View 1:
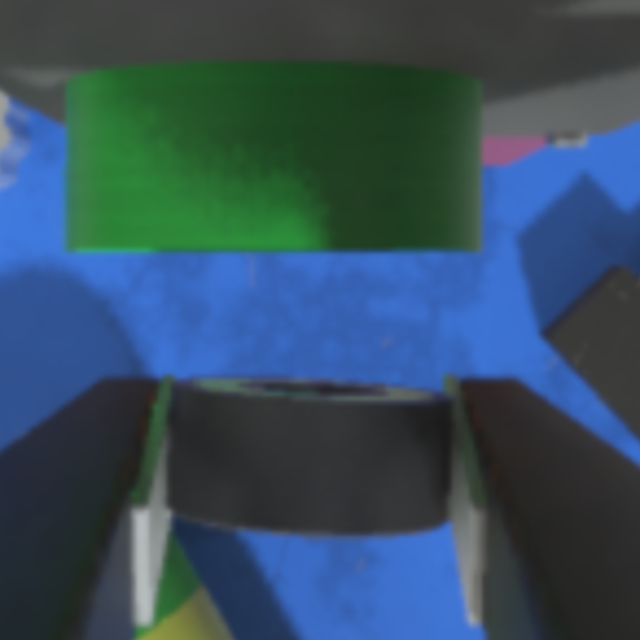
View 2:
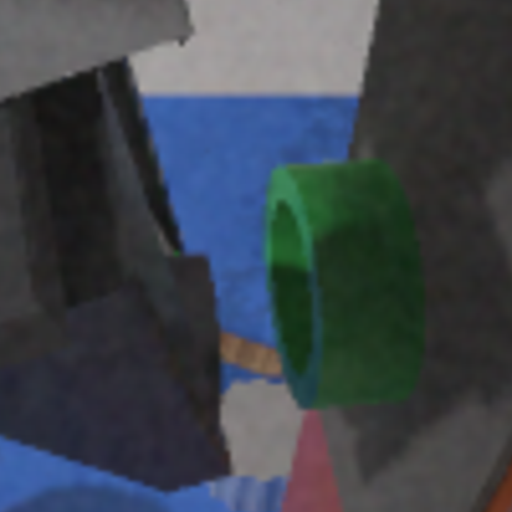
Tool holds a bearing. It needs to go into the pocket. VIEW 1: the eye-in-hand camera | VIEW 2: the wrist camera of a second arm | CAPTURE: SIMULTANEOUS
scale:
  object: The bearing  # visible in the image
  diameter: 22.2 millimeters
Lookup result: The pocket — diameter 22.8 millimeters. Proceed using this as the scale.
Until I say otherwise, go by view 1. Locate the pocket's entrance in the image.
(274, 252)
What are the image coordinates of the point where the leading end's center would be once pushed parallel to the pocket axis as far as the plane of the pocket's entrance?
(313, 252)
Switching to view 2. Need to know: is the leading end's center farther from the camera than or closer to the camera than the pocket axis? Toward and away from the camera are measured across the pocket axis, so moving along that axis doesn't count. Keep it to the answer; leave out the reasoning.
Farther
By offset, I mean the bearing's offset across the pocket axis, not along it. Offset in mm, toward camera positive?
-3 mm
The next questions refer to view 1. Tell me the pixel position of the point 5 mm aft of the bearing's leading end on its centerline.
(309, 453)
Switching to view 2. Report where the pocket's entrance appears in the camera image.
(290, 288)
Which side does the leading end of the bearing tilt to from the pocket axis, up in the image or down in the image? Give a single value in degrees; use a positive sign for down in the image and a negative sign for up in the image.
3
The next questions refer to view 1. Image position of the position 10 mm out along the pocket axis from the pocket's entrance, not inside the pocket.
(273, 384)
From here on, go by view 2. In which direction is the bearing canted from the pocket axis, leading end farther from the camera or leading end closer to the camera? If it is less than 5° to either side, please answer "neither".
neither
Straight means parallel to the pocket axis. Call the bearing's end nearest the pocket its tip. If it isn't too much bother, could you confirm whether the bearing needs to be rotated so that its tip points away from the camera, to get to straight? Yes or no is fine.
Yes
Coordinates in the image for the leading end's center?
(209, 338)
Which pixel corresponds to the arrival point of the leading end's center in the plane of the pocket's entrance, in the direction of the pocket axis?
(291, 330)
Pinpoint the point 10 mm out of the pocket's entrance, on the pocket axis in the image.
(213, 296)
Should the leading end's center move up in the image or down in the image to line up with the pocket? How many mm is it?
5 mm up
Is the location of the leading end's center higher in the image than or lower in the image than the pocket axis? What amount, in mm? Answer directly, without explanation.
5 mm lower
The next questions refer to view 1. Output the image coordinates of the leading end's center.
(313, 388)
